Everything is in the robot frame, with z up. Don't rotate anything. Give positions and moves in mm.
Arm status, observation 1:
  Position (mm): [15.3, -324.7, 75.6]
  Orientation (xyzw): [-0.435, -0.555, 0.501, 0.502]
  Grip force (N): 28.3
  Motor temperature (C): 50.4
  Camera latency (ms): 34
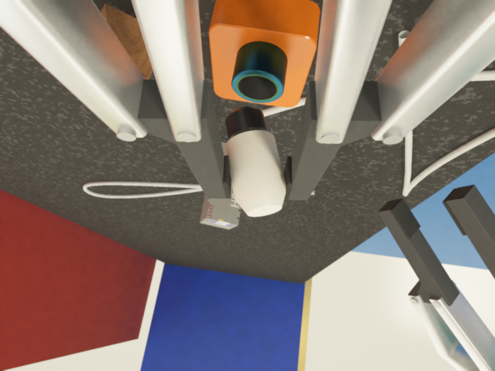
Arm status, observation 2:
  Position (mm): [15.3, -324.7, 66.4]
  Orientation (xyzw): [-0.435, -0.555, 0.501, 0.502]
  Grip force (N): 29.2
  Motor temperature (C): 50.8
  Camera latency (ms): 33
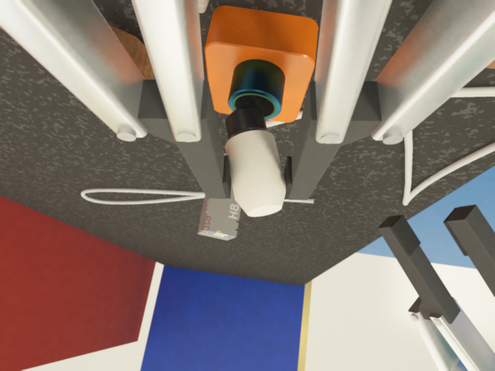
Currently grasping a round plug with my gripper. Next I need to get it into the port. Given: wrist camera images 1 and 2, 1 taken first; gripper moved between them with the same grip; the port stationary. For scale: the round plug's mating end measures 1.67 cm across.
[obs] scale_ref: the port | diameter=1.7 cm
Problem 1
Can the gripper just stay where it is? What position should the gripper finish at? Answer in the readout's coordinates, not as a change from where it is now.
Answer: [15.3, -324.7, 66.4]
